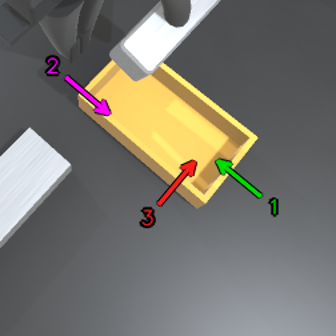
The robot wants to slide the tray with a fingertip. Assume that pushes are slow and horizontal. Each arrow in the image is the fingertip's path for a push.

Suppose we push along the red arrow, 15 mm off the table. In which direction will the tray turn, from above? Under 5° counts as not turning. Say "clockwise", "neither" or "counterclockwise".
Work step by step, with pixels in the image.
The push goes from (159, 203) to (193, 162).
In the image, it goes mostly up.
The center of mass is at (163, 122).
The push's line passes right of the center of mass.
Pushing up, right of the center of mass, turns it counterclockwise.
Answer: counterclockwise
